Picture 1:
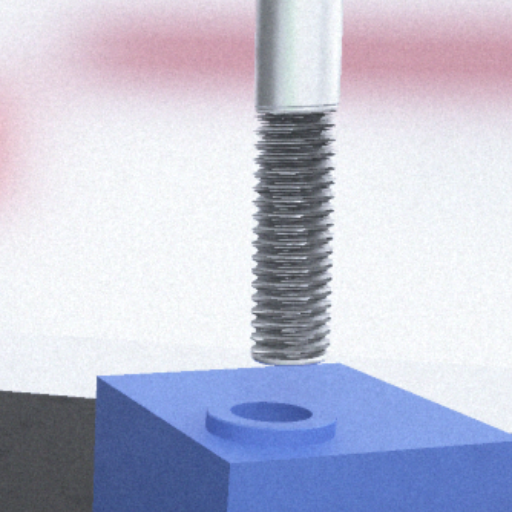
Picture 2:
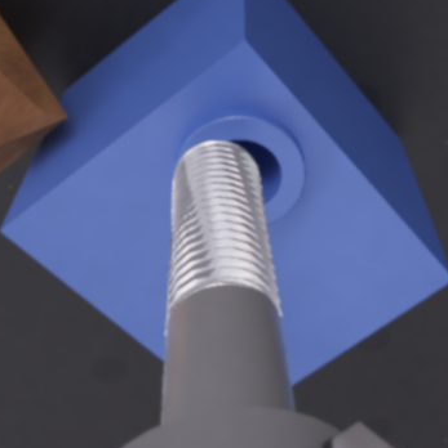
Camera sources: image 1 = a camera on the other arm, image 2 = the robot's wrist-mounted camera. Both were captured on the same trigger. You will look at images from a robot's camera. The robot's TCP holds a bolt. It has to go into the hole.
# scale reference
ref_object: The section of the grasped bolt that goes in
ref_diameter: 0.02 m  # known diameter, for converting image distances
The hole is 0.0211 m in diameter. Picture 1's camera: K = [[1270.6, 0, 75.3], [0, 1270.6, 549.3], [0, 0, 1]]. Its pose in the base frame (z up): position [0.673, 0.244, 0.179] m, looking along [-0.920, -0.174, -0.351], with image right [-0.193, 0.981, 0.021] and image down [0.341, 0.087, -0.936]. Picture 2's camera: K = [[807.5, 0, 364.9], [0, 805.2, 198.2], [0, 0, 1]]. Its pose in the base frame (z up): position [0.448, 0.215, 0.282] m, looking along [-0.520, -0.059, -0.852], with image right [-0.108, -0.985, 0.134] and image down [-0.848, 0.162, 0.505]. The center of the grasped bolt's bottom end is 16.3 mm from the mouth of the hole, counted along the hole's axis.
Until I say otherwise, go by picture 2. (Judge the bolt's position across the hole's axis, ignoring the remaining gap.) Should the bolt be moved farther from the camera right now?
Yes

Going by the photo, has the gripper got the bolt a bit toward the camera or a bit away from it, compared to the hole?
A bit toward the camera, 8.6 mm.

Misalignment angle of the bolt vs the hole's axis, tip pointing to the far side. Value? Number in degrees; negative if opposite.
3

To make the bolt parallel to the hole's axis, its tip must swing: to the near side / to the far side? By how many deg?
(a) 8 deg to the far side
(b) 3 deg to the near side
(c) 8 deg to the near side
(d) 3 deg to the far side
b

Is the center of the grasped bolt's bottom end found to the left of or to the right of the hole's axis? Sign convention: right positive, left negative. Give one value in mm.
-5.7

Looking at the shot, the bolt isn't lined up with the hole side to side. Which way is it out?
Left

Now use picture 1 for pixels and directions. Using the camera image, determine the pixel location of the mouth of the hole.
[271, 411]

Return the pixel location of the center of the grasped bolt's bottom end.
[289, 357]

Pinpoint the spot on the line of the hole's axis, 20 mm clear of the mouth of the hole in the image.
[277, 334]

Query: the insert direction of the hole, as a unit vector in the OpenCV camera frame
[-0.02, 0.94, 0.35]

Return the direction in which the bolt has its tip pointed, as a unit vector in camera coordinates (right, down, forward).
[0.04, 0.93, 0.37]

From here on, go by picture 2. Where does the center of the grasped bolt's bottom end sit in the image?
[217, 177]

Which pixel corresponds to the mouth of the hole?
[240, 176]

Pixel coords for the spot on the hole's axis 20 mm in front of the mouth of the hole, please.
[240, 217]

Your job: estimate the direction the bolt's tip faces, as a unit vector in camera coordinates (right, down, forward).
[-0.18, -0.47, 0.87]

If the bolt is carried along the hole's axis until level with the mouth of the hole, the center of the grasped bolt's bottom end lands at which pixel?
[218, 145]

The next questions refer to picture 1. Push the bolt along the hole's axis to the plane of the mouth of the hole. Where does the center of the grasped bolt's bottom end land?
[284, 422]

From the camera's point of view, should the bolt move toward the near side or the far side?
Toward the far side.

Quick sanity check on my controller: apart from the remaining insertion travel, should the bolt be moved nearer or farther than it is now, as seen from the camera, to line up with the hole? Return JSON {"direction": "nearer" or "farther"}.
{"direction": "farther"}

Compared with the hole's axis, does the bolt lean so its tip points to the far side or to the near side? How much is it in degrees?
2 deg to the far side

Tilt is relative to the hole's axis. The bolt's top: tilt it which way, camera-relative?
Away from the camera.
